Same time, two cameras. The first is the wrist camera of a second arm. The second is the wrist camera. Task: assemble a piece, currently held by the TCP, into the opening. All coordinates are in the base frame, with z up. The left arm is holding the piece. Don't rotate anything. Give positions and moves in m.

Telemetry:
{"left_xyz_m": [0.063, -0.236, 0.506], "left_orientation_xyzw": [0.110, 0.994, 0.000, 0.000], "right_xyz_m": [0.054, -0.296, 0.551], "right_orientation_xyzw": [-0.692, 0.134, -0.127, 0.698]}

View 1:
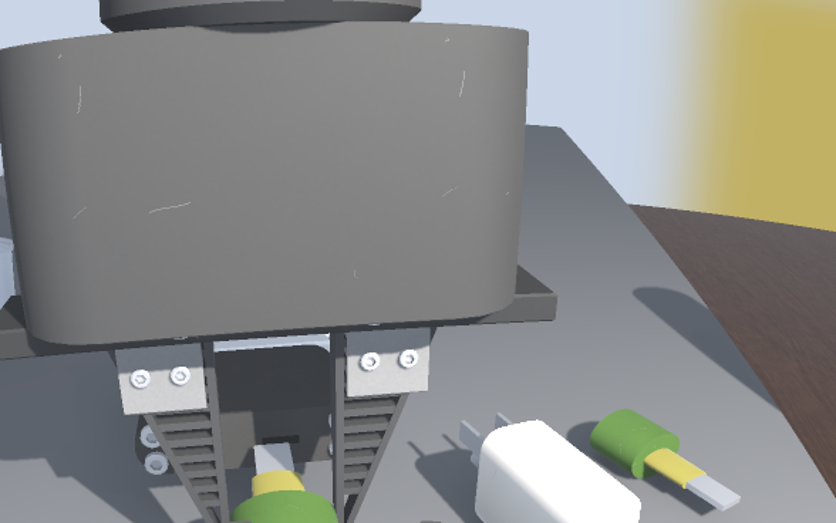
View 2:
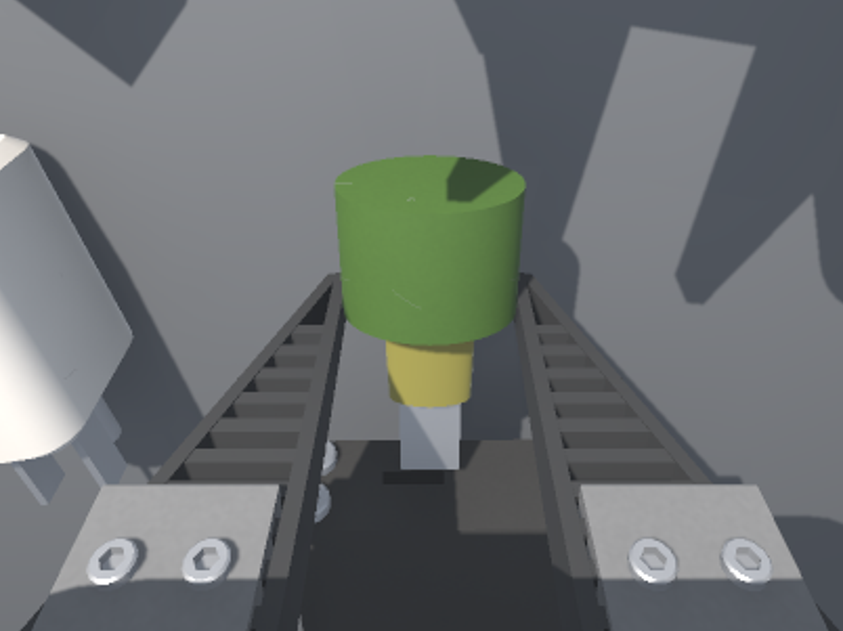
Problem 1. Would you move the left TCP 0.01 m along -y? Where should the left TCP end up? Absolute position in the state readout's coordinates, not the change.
[0.063, -0.246, 0.506]
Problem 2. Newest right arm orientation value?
[-0.692, 0.134, -0.127, 0.698]
